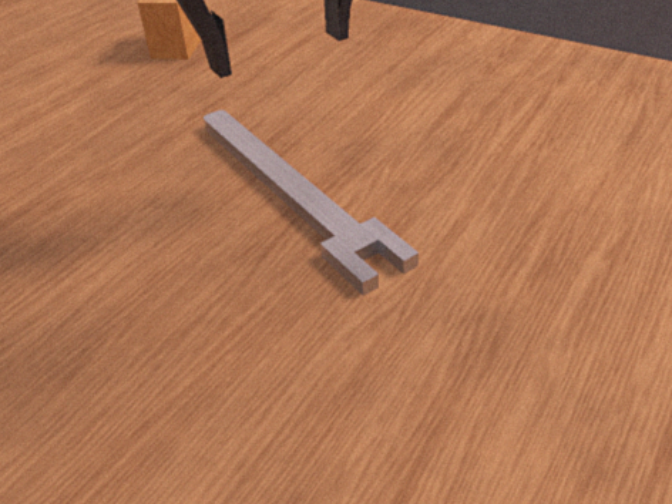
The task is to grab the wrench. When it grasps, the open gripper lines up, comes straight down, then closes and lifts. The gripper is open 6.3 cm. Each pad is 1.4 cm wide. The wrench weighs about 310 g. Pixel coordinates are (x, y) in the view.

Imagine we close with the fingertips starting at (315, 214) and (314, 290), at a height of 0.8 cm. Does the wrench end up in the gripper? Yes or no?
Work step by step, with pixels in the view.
Way in: a finger hits the wrench at (307, 211).
Answer: No
